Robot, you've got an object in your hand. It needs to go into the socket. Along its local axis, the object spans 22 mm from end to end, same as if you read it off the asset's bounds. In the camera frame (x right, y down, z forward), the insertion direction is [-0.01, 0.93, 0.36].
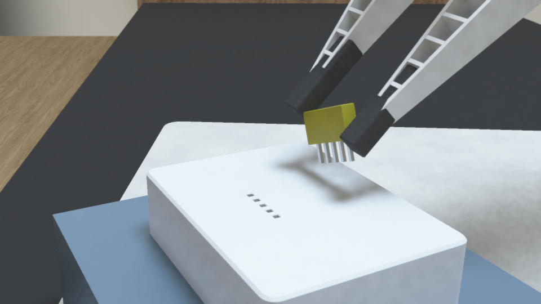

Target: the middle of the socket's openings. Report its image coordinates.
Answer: [263, 205]
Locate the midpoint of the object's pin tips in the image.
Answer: [336, 162]
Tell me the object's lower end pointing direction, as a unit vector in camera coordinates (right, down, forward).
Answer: [0.17, 0.98, 0.04]
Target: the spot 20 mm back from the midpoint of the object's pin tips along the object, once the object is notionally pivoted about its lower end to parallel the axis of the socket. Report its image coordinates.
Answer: [339, 114]
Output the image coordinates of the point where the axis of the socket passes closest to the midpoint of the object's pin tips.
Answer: [263, 178]
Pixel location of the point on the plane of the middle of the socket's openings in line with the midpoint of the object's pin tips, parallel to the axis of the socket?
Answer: [335, 187]
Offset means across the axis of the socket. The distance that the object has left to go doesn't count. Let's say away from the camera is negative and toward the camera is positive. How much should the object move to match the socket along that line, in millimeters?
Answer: +19 mm
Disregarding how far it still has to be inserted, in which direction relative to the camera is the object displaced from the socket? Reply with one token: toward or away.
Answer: away
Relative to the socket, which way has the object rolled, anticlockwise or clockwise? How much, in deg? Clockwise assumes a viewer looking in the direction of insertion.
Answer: Anticlockwise, 3 degrees
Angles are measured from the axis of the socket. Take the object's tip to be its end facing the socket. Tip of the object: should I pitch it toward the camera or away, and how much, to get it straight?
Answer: Away, 19°
